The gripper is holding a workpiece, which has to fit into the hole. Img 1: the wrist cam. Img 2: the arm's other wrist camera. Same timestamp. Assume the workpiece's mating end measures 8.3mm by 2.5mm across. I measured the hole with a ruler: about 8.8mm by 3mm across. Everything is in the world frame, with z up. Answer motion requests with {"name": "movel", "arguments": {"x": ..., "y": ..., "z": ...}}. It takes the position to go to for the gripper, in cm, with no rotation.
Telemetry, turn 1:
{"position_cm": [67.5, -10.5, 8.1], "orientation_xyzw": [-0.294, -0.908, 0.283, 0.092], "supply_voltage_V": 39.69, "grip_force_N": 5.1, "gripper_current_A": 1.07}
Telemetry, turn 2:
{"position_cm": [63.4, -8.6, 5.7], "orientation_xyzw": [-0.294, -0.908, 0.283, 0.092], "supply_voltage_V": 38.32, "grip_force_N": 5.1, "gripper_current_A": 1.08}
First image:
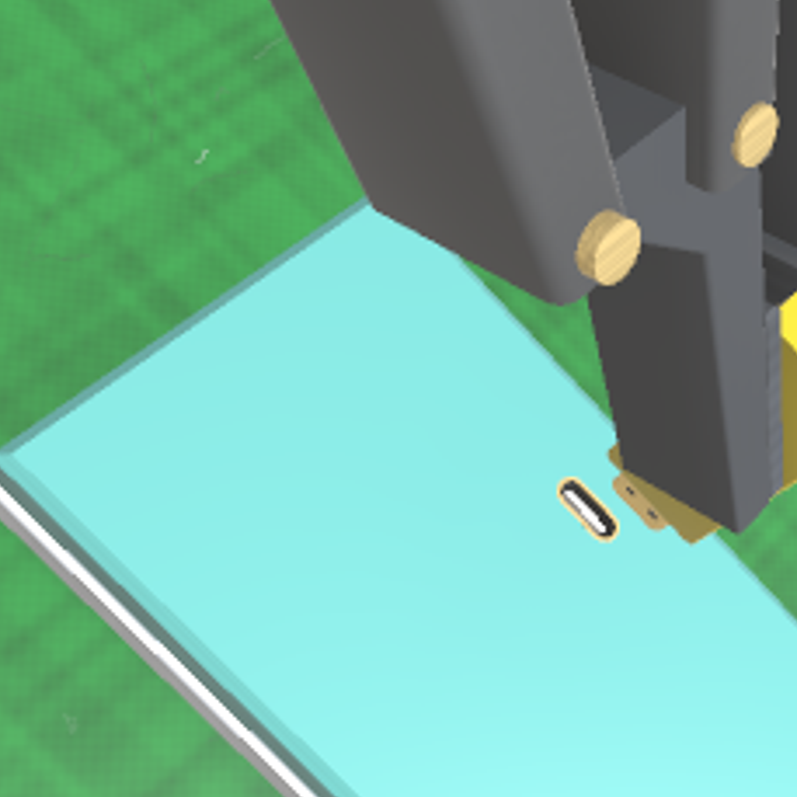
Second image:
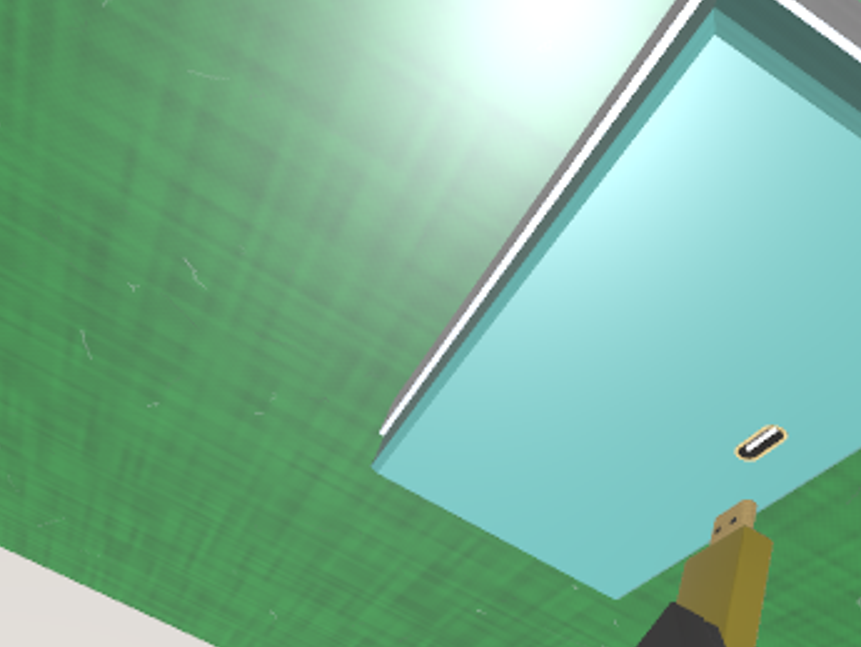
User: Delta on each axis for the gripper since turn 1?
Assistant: [-4.1, 1.9, -2.4]

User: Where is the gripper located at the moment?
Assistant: [63.4, -8.6, 5.7]

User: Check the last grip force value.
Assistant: 5.1 N
